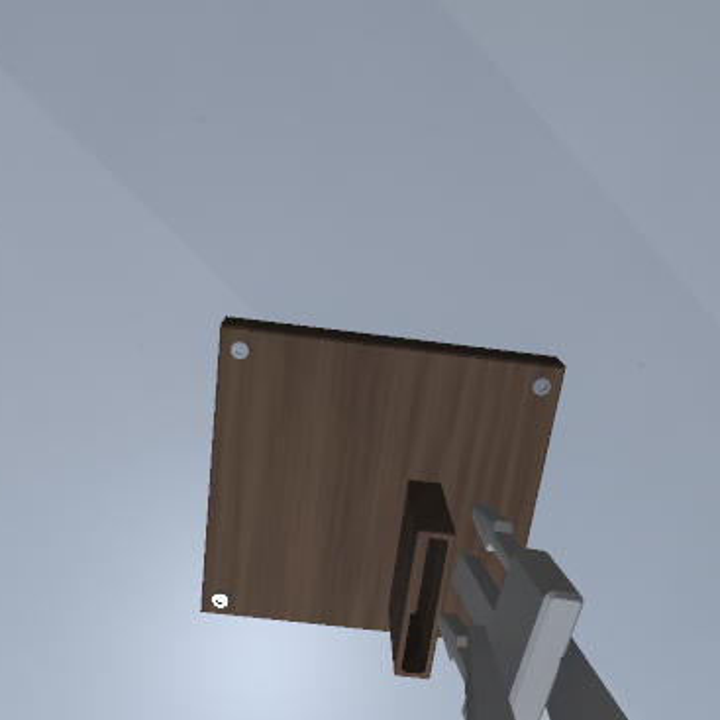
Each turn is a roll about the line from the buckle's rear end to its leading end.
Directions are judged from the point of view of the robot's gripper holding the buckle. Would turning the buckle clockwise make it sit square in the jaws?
no

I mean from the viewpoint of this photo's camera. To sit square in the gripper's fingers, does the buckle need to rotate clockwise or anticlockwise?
anticlockwise

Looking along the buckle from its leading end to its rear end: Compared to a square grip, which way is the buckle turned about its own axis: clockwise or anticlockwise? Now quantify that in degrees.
14.7 degrees anticlockwise

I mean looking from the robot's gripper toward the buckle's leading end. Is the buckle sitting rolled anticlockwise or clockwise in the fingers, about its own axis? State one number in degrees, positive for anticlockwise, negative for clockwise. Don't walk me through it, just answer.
-14.7
